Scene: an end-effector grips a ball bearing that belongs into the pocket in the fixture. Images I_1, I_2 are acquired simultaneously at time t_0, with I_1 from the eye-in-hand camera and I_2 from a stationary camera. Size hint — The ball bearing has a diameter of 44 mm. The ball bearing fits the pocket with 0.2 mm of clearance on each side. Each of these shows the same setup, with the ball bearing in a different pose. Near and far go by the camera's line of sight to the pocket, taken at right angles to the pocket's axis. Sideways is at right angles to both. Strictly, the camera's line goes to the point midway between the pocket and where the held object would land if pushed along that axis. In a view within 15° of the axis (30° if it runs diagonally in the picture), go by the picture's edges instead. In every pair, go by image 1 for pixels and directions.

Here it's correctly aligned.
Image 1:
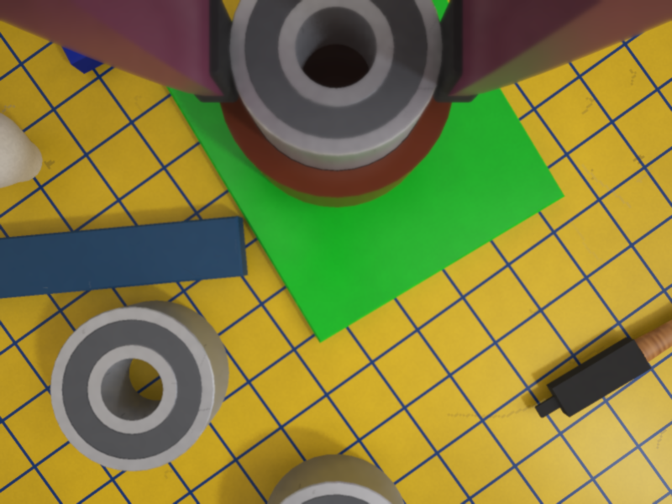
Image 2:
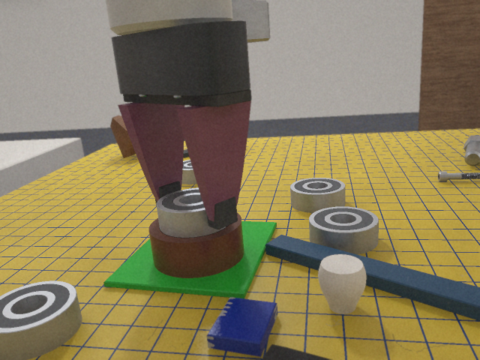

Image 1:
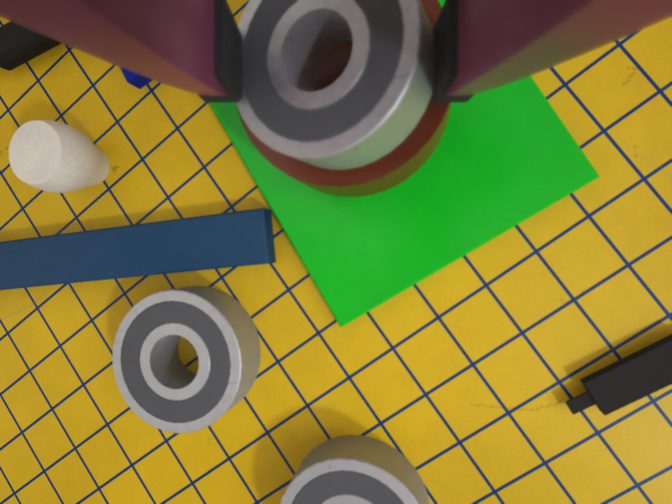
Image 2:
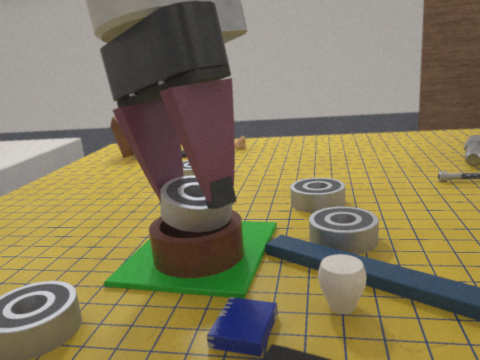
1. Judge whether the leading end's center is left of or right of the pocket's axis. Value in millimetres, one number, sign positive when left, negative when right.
-1
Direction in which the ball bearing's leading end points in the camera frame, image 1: [0.42, -0.02, 0.91]

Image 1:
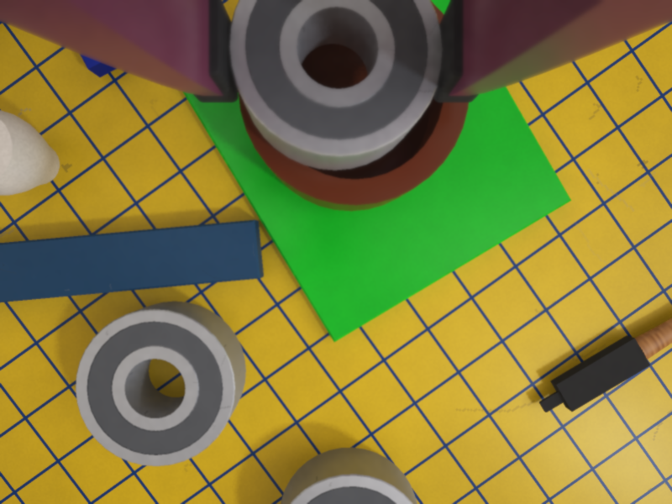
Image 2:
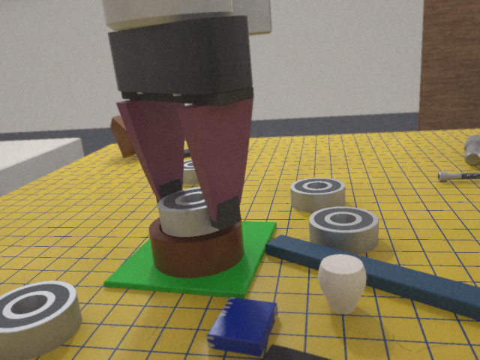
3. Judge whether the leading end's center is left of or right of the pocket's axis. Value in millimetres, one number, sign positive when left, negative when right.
5
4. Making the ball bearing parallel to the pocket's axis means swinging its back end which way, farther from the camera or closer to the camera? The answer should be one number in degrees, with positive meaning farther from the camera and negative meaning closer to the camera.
-2
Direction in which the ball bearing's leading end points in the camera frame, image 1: [-0.06, -0.01, 1.00]
